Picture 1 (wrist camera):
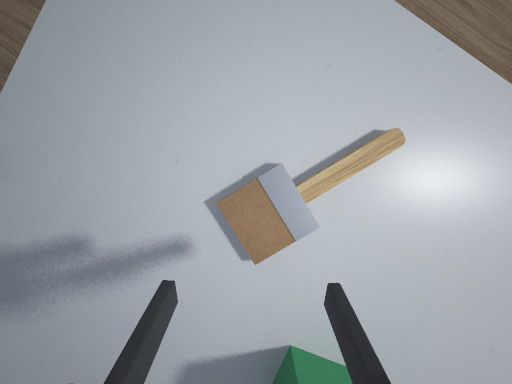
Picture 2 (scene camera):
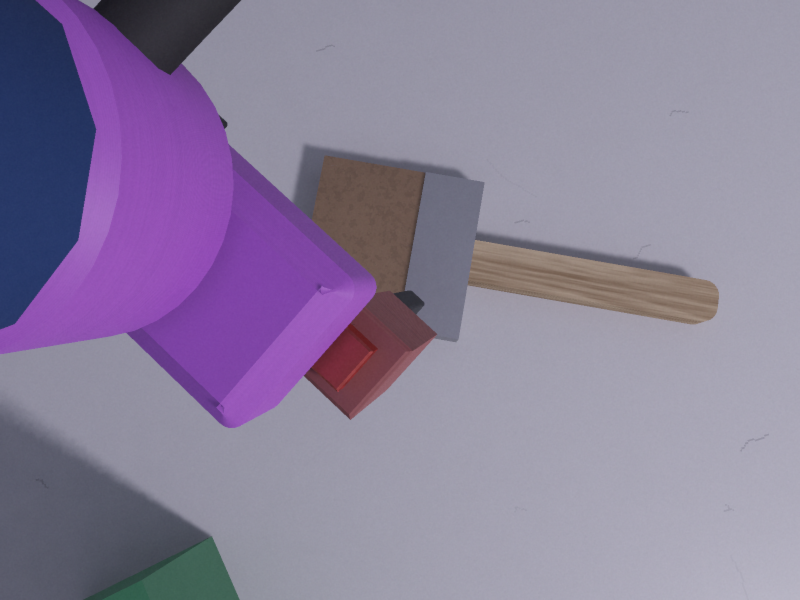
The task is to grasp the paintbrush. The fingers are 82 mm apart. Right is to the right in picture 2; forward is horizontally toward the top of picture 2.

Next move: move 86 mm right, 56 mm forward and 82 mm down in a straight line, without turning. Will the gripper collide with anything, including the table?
No.
